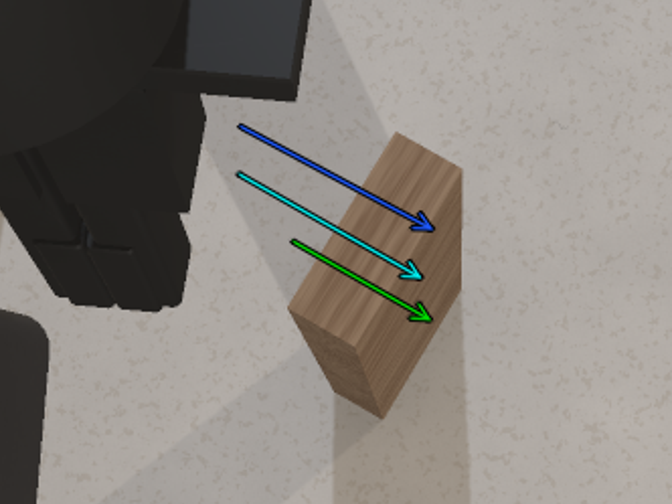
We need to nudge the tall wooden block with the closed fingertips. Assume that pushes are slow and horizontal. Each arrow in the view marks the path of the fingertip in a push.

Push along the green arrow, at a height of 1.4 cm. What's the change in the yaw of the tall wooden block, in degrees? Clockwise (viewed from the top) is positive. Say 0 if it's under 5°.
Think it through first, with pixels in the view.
The push goes from (293, 241) to (428, 319).
In the view, it goes mostly right.
The center of mass is at (388, 297). Projected to the push's height, it's at (395, 329).
The push's line passes above the center of mass.
Pushing right, above the center of mass, turns it clockwise.
Answer: 65
